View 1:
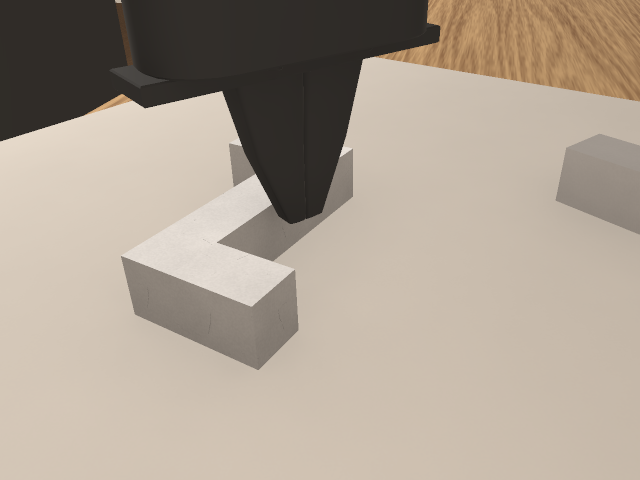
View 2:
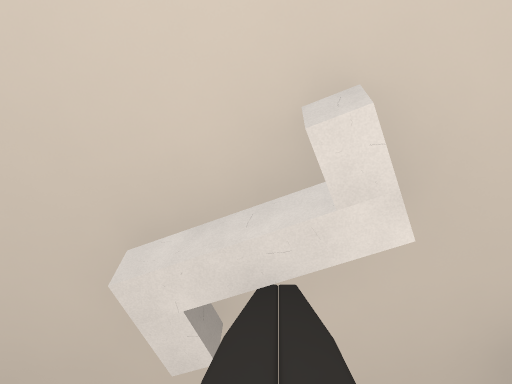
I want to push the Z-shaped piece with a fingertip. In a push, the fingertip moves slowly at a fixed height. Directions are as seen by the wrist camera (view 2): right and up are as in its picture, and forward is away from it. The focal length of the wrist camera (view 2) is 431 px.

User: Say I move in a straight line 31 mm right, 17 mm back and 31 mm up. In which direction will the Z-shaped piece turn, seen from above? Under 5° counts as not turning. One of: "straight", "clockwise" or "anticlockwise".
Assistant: anticlockwise

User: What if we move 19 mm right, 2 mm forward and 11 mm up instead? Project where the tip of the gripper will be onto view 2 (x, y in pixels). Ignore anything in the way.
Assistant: (325, 264)
